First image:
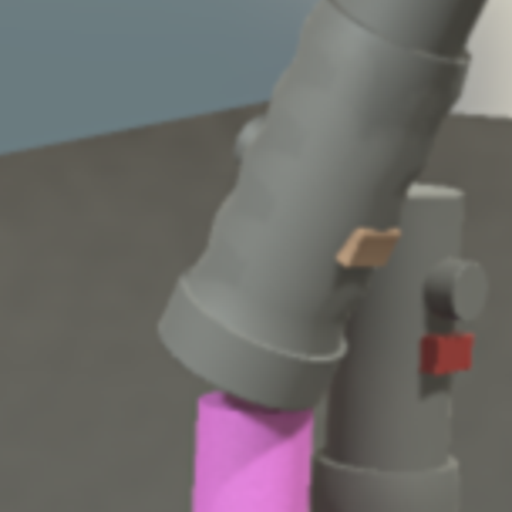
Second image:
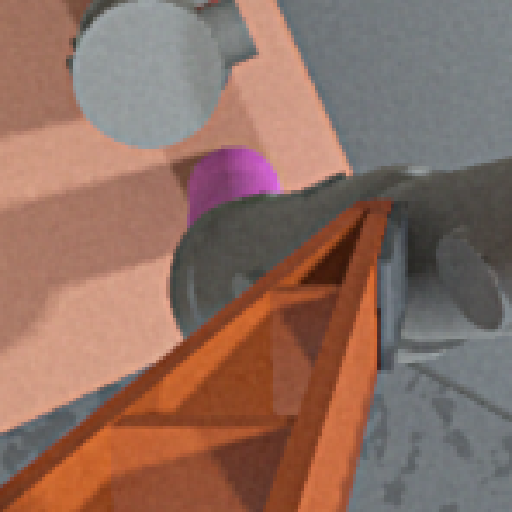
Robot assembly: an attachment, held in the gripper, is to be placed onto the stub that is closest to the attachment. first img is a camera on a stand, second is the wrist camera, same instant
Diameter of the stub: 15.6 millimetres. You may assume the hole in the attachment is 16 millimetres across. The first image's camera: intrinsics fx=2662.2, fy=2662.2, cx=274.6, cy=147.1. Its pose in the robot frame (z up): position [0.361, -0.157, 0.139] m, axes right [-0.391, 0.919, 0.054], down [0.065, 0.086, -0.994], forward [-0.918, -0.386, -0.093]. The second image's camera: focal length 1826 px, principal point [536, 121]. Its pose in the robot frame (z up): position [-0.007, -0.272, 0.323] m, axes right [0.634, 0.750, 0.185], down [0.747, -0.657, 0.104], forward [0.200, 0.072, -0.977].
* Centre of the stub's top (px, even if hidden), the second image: [244, 255]
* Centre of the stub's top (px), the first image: [256, 402]
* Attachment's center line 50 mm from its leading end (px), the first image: [393, 35]
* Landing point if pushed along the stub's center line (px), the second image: [251, 278]
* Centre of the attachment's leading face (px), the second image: [253, 286]

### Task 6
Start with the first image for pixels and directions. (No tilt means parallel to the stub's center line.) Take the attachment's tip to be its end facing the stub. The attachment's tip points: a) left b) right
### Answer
a

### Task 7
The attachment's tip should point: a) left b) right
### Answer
b
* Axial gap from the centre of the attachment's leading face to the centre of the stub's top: 5.7 mm
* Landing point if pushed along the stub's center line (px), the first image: [237, 404]

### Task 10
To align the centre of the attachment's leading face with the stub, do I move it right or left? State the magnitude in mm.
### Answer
Right, 2.5 mm

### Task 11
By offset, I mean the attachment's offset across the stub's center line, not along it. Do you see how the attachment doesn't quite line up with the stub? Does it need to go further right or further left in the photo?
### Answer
It needs to go further right.

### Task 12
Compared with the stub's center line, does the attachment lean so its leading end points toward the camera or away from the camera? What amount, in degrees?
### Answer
Away, 13°
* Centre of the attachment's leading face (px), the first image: [240, 362]
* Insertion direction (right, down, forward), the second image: [-0.19, -0.10, 0.98]
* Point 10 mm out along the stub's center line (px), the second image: [246, 268]
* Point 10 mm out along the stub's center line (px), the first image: [260, 329]
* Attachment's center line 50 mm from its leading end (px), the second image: [418, 260]

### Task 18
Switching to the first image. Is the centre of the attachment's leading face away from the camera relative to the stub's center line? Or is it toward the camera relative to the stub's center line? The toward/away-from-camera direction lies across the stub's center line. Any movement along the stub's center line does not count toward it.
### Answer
Toward

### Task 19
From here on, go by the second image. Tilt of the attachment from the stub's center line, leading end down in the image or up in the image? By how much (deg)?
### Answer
Down, 13°

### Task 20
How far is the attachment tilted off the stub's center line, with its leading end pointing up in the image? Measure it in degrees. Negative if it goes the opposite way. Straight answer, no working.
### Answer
-13
